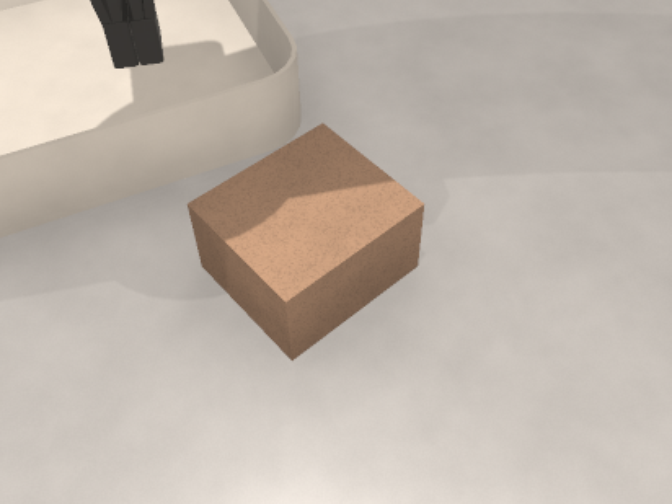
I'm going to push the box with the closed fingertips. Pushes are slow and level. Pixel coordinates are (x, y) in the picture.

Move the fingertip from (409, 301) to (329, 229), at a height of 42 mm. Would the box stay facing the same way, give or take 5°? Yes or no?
Yes
